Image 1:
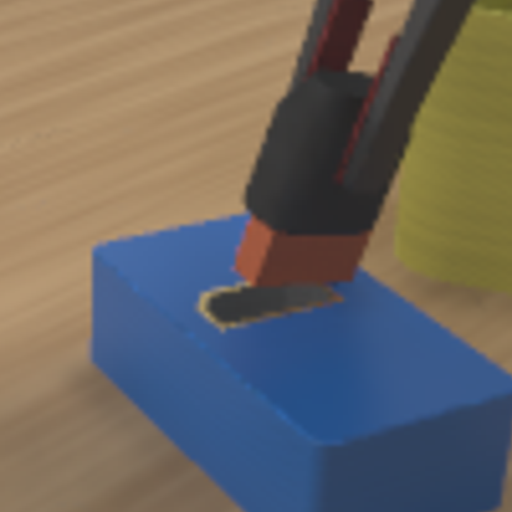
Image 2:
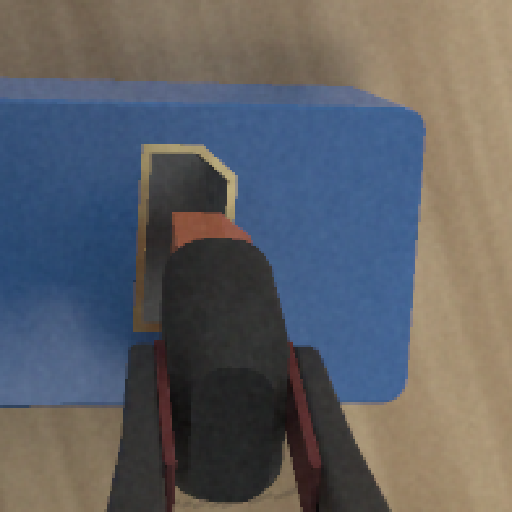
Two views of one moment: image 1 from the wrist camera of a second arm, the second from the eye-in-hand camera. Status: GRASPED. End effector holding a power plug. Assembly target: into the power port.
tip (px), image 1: (287, 269)
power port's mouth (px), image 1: (264, 298)
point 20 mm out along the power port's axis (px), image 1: (273, 177)
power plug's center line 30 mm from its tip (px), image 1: (354, 97)
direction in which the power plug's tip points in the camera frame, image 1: [-0.29, 0.78, 0.56]
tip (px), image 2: (208, 290)
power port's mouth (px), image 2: (185, 238)
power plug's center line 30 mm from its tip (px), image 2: (229, 424)
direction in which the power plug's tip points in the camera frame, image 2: [0.01, -0.34, 0.94]
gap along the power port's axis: 3 mm
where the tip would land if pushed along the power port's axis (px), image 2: (202, 284)
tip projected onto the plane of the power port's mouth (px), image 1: (285, 285)
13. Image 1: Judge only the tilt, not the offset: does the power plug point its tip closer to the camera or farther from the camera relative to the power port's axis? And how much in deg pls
farther, 1°
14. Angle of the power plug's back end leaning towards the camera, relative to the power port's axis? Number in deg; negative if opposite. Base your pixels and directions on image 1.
1
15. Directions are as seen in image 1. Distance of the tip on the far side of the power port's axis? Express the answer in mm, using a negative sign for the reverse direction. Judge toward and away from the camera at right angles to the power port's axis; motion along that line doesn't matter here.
5
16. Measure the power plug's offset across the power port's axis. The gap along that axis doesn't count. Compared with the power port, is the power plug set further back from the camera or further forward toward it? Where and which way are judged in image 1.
Further back
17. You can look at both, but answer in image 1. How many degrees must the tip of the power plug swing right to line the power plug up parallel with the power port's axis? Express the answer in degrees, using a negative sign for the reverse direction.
15
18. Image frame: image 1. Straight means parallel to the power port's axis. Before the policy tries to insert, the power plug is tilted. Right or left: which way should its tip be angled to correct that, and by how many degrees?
Right, 15 degrees
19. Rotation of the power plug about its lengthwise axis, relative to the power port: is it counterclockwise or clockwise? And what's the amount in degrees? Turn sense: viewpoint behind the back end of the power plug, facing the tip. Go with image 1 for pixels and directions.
counterclockwise, 3°
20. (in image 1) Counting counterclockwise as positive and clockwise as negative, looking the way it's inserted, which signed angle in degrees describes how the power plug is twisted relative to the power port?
3°
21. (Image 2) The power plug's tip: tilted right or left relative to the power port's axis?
right
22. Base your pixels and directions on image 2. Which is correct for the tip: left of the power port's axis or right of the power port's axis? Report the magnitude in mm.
right, 2 mm
